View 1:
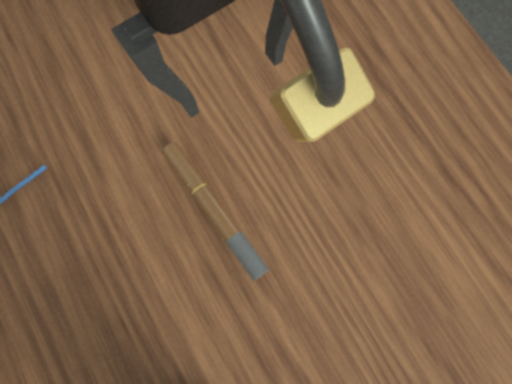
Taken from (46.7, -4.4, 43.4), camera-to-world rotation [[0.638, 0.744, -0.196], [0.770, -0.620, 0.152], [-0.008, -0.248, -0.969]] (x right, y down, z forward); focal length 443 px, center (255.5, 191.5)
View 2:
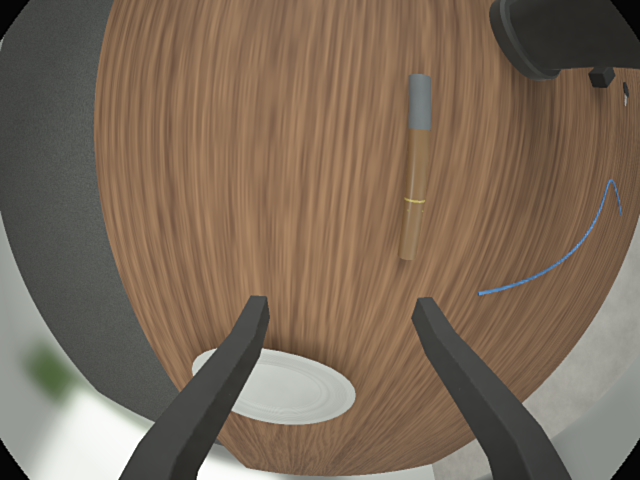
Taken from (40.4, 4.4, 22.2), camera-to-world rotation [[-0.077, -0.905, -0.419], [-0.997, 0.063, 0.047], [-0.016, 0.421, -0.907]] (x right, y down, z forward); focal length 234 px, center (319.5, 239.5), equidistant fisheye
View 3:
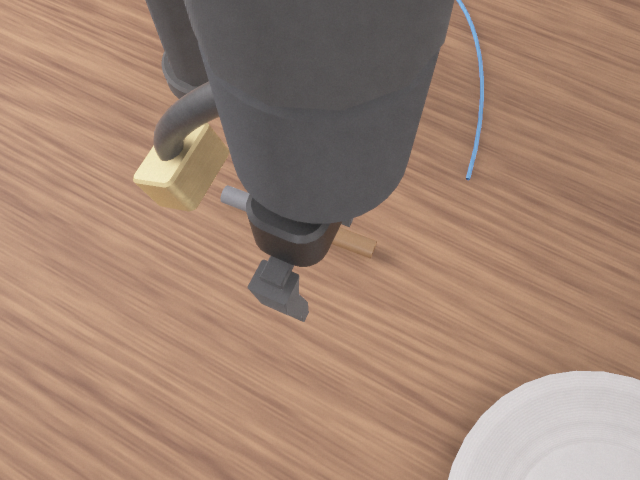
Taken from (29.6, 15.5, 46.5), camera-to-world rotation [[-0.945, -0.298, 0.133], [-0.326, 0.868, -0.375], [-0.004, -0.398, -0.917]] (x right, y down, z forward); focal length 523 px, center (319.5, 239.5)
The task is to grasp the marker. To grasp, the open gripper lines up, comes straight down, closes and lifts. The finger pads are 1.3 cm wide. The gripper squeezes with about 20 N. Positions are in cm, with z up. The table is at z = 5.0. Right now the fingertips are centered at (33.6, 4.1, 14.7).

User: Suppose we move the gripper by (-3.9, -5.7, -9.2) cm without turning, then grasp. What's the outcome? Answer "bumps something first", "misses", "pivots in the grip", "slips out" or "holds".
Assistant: misses

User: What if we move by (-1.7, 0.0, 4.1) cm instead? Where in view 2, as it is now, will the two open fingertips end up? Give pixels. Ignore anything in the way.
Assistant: (260, 412) and (432, 407)

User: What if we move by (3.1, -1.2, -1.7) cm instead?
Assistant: (290, 223) and (434, 227)

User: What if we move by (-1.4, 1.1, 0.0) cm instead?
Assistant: (252, 329) and (386, 333)

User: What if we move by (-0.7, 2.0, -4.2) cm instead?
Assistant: (253, 271) and (358, 274)

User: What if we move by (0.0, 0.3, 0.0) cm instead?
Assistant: (262, 307) and (407, 309)

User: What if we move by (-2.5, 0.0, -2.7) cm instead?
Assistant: (285, 310) and (393, 310)

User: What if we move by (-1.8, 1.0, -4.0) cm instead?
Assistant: (272, 287) and (375, 289)

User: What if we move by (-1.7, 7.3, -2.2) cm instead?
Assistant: (175, 302) and (269, 312)
